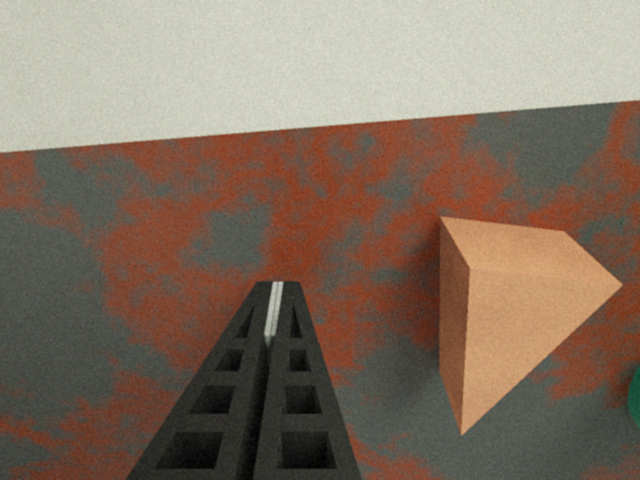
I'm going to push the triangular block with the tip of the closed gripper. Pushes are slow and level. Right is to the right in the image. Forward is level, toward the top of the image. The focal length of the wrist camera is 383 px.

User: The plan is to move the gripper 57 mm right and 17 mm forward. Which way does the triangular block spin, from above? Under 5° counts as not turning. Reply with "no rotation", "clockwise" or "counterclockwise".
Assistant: clockwise
